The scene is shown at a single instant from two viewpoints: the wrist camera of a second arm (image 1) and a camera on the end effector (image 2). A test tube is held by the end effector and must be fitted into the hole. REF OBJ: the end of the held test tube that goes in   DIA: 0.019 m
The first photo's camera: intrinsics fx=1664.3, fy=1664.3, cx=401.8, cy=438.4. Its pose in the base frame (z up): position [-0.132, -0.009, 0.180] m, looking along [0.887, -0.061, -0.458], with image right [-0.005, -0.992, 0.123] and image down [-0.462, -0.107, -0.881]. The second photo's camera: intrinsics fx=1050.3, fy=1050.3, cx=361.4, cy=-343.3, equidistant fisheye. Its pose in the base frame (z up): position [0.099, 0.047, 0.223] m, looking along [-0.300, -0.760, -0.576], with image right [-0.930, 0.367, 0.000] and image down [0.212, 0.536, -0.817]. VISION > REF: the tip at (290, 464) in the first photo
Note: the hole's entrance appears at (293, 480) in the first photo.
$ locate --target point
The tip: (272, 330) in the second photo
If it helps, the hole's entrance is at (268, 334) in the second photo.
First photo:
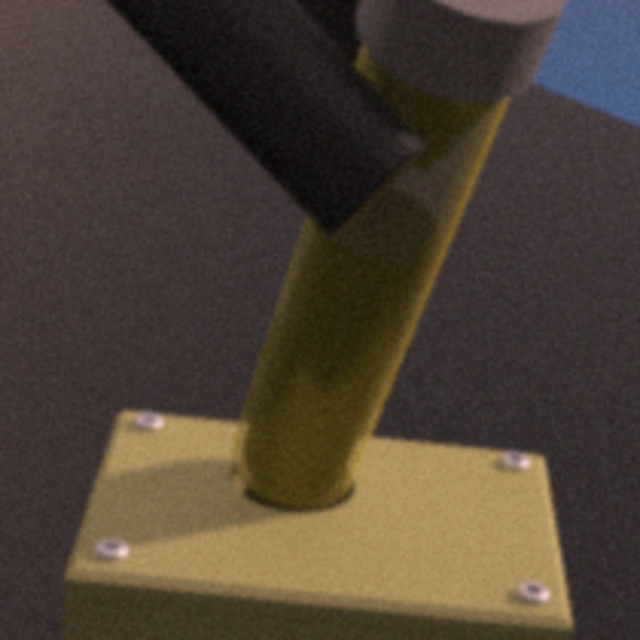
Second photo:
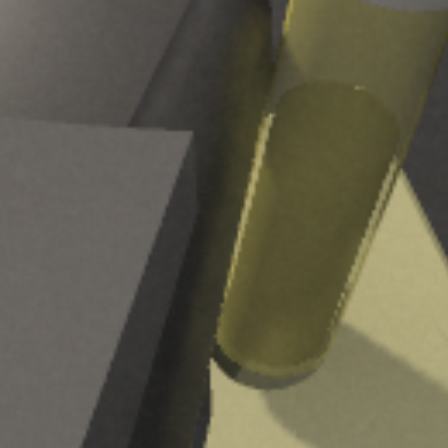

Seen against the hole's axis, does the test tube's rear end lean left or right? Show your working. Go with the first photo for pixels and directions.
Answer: Tip at (290, 464)
50 mm back along its center line: (382, 216)
If it were straight, that would be at (324, 150)
The difference has a component of 63.6 px right
At about 7.37 px/mm, that's 63.6 / 7.37 = 8.6 mm
Its rear end leans asin(8.6 / 50) = 10° that way, so its tip points left
So: right
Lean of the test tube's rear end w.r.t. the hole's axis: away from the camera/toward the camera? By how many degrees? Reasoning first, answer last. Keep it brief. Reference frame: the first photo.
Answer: If it were straight, the test tube would be seen about 61° from end-on
It's seen about 44° from end-on
Its rear end leans 61 - 44 = 17° toward the camera, so its tip points away from the camera
So: toward, 17 degrees
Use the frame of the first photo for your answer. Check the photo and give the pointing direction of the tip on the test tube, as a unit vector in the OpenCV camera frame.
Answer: [-0.29, 0.67, 0.69]
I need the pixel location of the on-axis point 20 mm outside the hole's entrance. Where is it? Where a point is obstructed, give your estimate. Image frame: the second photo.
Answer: (258, 293)
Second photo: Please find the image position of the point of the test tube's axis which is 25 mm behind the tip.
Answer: (301, 237)
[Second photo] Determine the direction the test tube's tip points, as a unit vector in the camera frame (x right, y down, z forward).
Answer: [-0.22, 0.92, 0.32]
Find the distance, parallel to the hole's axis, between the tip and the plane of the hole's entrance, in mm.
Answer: 3.1 mm
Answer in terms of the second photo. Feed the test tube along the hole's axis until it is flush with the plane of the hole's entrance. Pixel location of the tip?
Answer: (273, 336)
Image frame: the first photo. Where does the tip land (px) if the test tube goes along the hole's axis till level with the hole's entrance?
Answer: (289, 482)
